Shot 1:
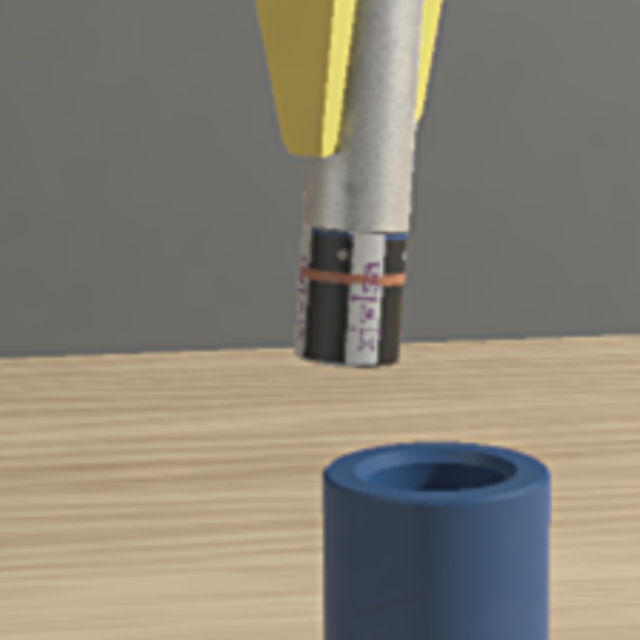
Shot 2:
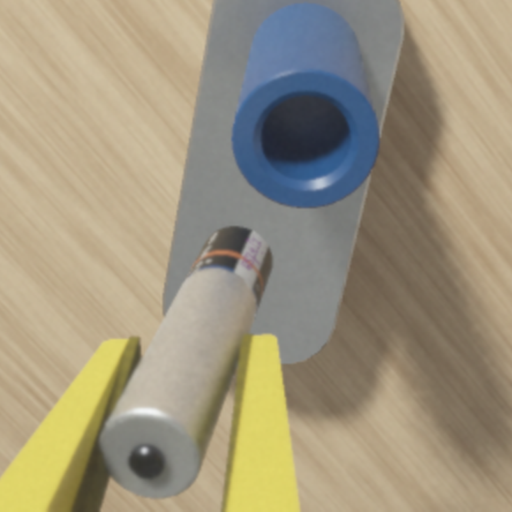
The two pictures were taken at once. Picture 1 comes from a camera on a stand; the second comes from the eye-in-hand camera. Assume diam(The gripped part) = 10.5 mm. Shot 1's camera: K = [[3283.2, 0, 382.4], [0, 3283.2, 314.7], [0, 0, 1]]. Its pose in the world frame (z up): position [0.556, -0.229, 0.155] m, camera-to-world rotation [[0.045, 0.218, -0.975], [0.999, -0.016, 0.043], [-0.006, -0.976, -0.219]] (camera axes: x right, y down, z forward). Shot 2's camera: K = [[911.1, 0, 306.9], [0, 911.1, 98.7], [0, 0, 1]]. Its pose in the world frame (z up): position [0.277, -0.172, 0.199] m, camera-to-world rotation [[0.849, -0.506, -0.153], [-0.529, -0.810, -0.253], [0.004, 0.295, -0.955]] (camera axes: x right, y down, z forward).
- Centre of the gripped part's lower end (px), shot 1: (346, 361)
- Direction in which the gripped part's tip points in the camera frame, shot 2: [0.13, -0.28, 0.95]
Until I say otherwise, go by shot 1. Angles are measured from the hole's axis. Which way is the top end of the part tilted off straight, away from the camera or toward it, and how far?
Away from the camera, 6.4 degrees
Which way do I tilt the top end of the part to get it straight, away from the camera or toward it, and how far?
Toward the camera, 6.4 degrees
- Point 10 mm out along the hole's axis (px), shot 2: (306, 166)
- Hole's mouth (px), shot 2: (305, 141)
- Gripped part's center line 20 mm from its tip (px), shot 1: (359, 162)
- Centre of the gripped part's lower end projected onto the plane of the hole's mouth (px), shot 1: (347, 427)
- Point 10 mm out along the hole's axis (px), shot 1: (436, 368)
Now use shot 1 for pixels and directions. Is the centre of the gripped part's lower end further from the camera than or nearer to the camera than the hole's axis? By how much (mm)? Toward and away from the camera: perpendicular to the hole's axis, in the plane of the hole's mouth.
16.2 mm further
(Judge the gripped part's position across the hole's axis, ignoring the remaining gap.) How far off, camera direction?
16.2 mm too far from the camera.
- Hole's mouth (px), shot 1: (436, 469)
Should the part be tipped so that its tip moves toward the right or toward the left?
Its tip should move toward the right.
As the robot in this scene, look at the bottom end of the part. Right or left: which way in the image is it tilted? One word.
left
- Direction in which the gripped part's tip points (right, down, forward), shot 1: [-0.07, 0.99, 0.11]
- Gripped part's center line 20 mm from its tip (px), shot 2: (205, 330)
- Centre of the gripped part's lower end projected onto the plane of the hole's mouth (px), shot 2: (240, 237)
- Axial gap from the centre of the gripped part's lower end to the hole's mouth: 6.8 mm
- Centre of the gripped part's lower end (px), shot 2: (237, 258)
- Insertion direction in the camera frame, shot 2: [0.00, -0.30, 0.96]
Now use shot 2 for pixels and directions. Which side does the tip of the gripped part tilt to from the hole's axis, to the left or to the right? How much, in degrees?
7.6° right
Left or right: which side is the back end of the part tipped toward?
Left
